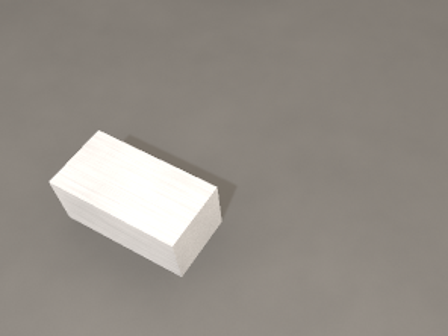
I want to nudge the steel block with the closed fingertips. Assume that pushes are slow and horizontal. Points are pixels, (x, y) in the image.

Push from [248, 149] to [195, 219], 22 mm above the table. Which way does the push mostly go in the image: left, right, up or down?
down

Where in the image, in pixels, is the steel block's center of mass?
[139, 202]

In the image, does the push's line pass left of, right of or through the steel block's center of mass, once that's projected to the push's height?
Right of it

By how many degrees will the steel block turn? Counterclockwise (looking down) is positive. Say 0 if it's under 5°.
-33
